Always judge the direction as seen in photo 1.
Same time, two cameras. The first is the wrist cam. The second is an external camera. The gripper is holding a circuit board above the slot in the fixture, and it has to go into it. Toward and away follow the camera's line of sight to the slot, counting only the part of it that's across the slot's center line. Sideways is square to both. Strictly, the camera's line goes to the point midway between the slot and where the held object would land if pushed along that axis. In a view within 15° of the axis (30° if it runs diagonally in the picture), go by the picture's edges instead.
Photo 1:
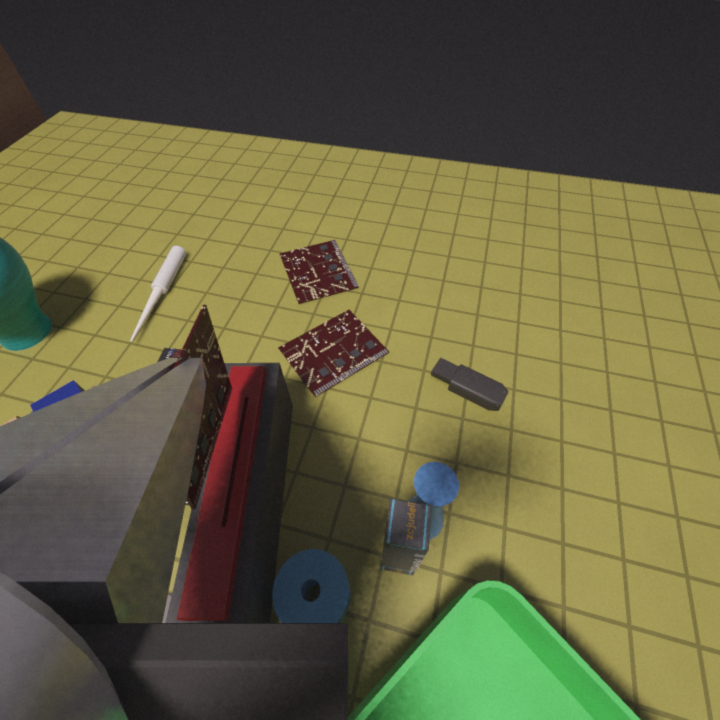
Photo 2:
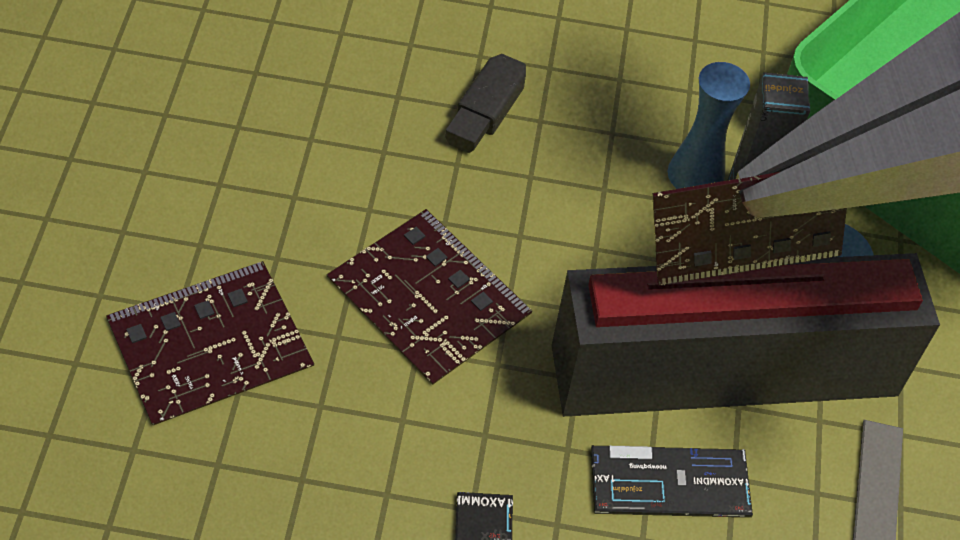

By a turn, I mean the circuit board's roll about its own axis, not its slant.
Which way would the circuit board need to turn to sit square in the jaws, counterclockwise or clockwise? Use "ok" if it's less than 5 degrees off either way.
ok
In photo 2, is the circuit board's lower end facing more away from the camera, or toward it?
Away
